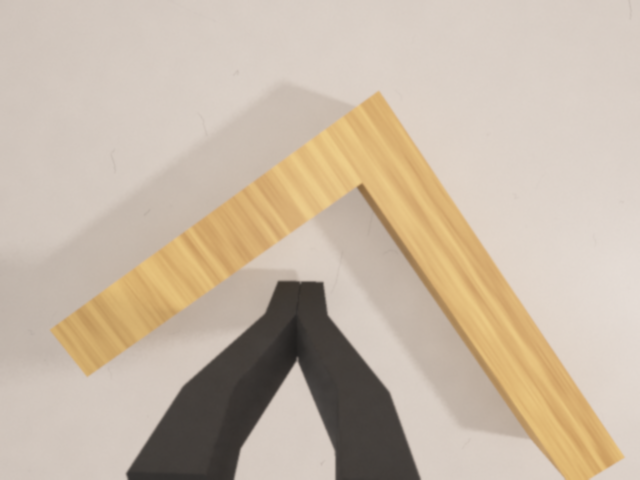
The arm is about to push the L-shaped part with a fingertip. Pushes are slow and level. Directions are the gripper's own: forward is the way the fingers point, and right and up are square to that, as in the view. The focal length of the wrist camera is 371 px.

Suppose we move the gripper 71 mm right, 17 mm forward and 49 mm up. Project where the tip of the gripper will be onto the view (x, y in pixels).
[470, 189]

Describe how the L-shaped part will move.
It slides along with almost no turn.
